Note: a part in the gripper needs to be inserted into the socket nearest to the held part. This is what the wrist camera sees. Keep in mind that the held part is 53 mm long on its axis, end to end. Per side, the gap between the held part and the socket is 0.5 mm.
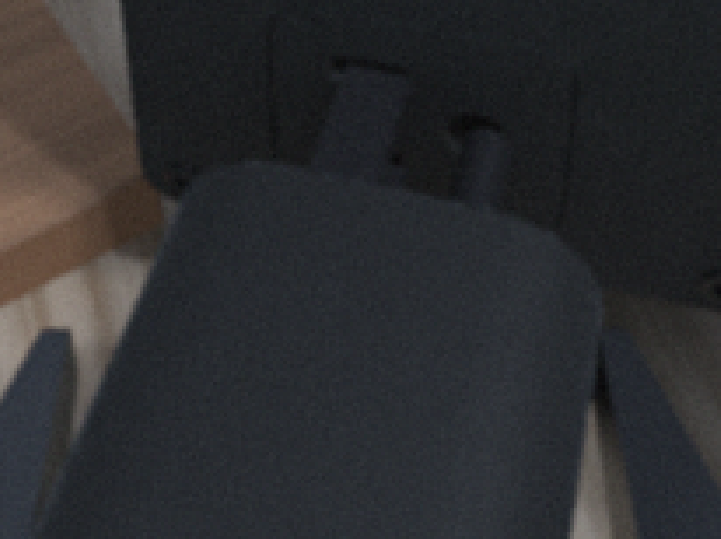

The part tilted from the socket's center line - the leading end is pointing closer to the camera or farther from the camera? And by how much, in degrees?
Farther, 1°
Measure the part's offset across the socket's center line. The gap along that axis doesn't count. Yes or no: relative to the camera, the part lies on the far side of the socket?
No
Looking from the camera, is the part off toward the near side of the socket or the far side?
Near side
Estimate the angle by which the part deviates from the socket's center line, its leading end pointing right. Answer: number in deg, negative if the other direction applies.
2
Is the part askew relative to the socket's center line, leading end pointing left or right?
Right
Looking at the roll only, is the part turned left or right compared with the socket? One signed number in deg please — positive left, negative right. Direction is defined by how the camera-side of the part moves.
0
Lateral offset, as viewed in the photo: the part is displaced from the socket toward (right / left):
Right
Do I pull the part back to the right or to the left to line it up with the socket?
left
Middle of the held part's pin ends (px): [429, 130]
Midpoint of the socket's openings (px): [417, 126]
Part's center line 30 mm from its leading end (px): [351, 402]
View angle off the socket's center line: 49°
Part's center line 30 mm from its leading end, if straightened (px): [360, 409]
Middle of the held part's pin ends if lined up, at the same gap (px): [413, 141]
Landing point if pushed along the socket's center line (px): [432, 115]
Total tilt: 2°
